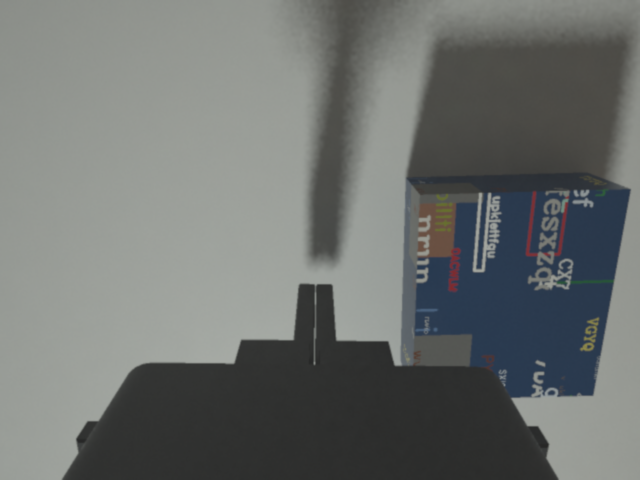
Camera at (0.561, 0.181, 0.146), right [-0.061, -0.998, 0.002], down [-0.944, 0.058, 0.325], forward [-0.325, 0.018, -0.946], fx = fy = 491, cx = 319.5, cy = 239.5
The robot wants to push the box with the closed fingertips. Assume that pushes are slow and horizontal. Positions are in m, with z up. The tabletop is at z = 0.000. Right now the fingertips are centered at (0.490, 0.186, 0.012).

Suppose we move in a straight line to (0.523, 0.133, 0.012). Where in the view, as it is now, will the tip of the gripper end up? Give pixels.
(498, 200)

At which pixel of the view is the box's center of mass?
(499, 286)

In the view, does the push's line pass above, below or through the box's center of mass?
Above it

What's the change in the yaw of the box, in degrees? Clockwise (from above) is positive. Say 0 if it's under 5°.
33
